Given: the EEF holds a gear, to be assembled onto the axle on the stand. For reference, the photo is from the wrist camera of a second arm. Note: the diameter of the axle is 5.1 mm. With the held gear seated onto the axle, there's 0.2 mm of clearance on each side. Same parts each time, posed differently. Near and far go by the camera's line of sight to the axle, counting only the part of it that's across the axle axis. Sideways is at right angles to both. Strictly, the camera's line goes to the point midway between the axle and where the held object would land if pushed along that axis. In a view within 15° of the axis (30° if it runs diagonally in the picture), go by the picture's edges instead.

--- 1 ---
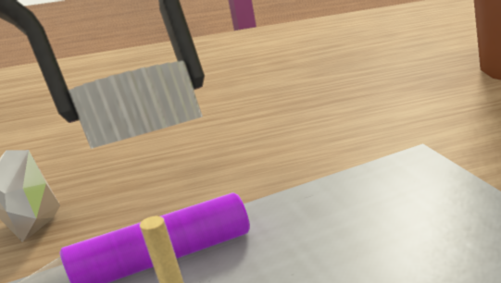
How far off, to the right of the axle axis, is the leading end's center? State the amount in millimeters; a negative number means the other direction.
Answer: 4.8
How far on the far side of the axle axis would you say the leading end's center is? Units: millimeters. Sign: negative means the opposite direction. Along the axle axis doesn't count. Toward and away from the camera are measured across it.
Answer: 5.8
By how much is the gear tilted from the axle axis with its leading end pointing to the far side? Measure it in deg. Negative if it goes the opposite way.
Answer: -21
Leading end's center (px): (148, 132)
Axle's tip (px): (151, 222)
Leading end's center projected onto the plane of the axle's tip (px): (170, 204)
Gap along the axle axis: 17.9 mm

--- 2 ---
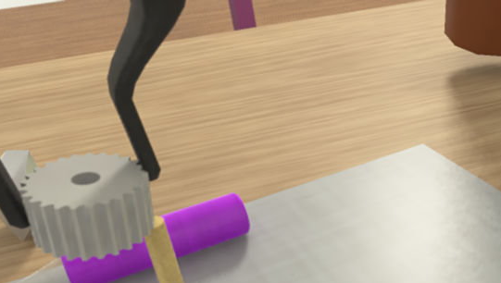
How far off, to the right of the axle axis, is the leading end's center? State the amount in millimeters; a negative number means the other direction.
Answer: -10.7
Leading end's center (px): (96, 227)
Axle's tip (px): (151, 222)
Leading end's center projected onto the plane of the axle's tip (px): (99, 234)
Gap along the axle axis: 1.8 mm

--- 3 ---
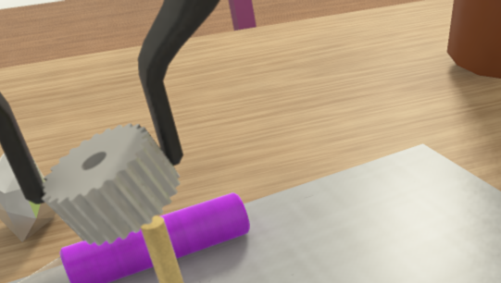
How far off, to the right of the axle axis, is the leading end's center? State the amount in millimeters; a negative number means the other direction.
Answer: -2.9
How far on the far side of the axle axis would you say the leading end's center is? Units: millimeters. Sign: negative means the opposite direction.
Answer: -0.6
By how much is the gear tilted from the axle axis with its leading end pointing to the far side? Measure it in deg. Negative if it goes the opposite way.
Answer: 2
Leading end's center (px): (129, 203)
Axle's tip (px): (151, 222)
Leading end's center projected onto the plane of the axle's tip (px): (138, 228)
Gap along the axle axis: 6.2 mm

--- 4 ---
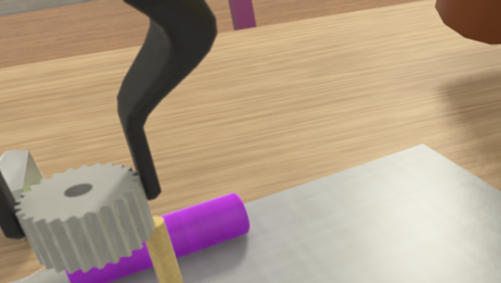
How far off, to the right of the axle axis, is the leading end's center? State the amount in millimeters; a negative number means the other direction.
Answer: -11.2
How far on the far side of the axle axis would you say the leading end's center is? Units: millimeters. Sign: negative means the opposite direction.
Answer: -0.2
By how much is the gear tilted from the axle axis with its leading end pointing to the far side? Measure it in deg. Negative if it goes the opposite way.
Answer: 0
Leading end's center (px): (97, 238)
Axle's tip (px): (151, 222)
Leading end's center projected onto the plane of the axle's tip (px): (98, 239)
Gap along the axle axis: 0.2 mm

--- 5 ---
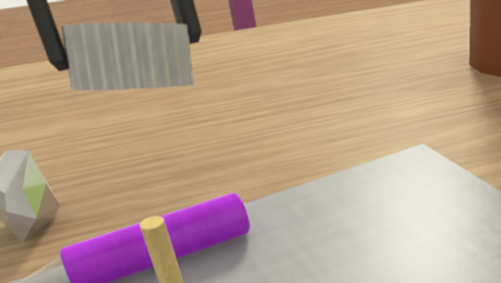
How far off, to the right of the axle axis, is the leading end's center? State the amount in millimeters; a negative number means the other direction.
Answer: 4.9
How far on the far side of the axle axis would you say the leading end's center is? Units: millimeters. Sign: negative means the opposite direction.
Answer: 7.9
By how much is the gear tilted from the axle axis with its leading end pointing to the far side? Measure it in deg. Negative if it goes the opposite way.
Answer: -15
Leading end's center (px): (134, 86)
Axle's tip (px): (151, 222)
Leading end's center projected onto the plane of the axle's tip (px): (168, 200)
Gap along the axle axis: 27.2 mm

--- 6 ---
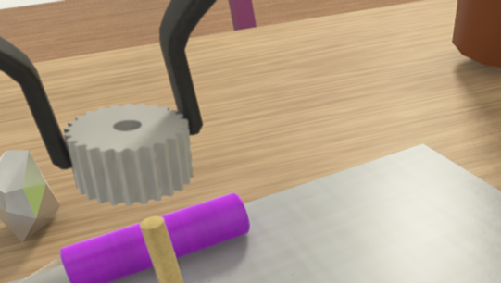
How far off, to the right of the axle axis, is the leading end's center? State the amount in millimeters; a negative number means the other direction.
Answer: -0.1
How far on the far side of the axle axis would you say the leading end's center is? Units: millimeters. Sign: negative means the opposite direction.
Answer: 3.3
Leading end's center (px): (136, 176)
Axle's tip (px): (151, 222)
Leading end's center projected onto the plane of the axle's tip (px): (149, 215)
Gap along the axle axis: 9.8 mm
